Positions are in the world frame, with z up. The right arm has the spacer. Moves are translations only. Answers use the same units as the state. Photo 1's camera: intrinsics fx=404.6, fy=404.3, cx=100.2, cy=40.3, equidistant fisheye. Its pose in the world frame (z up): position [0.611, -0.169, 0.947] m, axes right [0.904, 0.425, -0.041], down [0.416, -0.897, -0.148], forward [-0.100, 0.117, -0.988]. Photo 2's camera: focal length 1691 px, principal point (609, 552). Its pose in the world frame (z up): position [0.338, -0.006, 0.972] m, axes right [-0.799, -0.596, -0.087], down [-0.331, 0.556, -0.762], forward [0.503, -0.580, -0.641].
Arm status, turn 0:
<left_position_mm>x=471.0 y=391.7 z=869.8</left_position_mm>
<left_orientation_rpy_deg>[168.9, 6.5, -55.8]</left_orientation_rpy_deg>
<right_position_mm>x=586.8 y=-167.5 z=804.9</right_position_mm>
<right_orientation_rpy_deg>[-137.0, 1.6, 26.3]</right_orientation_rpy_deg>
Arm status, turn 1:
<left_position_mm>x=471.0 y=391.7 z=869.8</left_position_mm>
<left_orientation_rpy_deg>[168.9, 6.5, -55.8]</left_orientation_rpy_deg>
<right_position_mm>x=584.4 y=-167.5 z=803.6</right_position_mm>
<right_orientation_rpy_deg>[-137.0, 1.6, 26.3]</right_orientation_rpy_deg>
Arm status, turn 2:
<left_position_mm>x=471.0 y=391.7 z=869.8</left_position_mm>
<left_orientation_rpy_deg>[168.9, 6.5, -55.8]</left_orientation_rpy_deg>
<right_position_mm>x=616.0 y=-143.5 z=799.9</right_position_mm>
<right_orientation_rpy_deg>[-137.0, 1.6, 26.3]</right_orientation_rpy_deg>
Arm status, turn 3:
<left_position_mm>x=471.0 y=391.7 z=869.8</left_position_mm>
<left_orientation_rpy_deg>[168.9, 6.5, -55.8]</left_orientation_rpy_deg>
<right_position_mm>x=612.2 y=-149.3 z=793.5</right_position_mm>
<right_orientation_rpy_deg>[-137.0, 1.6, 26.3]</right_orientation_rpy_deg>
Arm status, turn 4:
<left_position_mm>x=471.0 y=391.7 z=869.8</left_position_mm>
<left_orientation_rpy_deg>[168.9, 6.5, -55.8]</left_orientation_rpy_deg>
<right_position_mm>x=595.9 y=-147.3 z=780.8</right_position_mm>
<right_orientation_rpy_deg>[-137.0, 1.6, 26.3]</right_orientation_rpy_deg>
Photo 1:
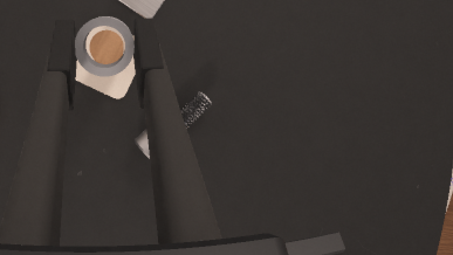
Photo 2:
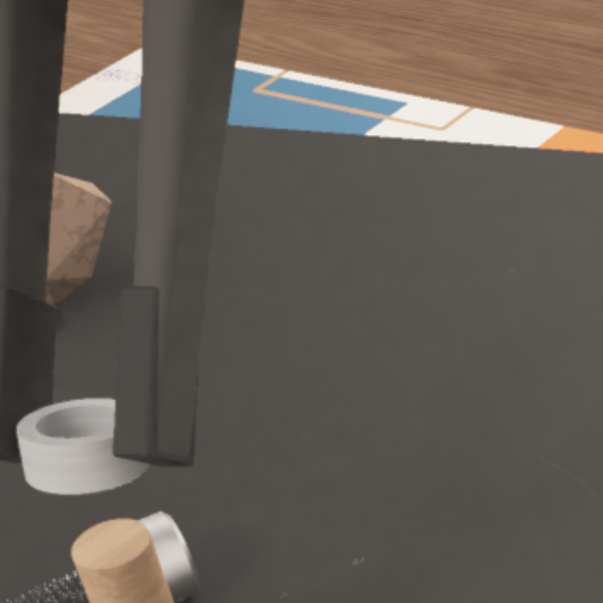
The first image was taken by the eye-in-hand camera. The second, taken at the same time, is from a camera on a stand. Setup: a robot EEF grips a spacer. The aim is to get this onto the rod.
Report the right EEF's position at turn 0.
x=586.8 y=-167.5 z=804.9

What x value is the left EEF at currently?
471.0
